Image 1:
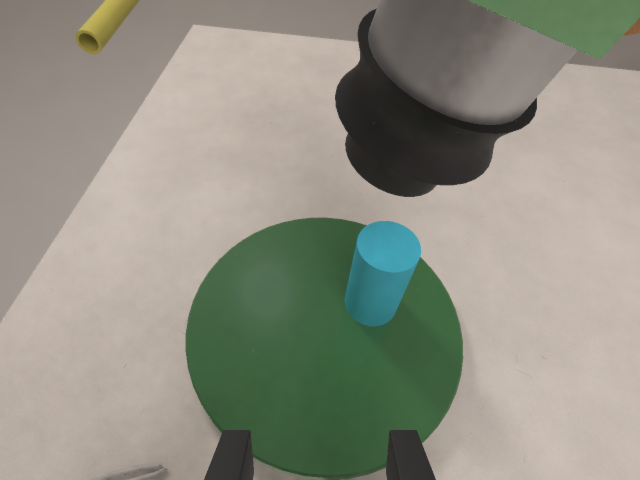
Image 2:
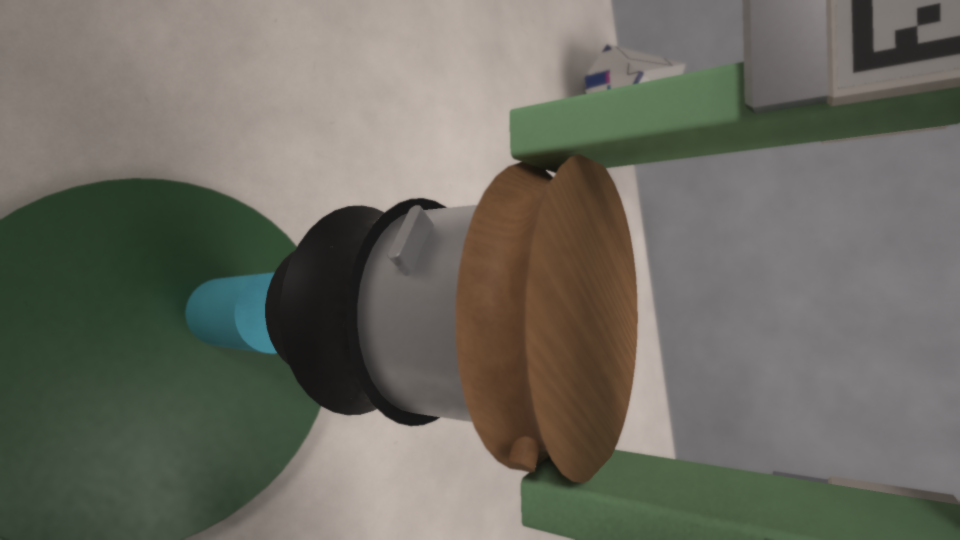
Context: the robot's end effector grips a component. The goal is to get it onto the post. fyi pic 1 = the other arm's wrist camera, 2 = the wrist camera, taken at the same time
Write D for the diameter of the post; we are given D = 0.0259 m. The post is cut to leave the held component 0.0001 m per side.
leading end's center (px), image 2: (320, 307)
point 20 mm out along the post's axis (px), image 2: (306, 313)
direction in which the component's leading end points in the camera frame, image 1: [-0.26, 0.52, 0.81]
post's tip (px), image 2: (276, 312)
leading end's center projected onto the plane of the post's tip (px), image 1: (372, 236)
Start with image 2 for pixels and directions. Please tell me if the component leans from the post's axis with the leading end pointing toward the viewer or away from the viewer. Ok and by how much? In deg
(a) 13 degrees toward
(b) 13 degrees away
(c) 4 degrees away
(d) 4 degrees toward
a
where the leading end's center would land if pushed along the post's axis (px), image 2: (253, 307)
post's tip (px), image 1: (389, 245)
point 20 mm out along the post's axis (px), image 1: (399, 212)
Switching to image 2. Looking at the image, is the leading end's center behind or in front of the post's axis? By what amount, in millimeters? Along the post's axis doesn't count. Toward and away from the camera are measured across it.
7.4 mm in front
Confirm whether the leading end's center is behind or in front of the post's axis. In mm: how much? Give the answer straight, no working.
7.4 mm in front
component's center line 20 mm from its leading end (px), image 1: (422, 107)
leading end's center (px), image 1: (393, 156)
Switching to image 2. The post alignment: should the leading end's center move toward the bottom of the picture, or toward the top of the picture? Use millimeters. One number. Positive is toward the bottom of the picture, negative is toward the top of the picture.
1.5
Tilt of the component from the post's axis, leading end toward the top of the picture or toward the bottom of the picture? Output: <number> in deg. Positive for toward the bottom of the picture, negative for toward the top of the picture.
-1
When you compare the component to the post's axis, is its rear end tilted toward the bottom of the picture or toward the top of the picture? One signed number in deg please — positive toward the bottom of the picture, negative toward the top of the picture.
1
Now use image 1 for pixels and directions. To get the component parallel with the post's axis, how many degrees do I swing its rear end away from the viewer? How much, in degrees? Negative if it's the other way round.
1
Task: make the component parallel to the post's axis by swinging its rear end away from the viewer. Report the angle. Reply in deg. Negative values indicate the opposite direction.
1
